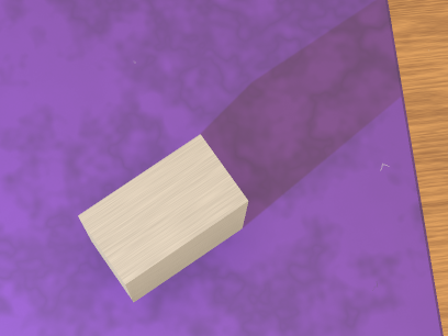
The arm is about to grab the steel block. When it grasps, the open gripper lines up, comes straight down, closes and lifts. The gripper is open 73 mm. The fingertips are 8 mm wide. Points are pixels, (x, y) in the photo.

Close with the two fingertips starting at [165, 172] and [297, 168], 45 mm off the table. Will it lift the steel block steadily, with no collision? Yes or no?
No
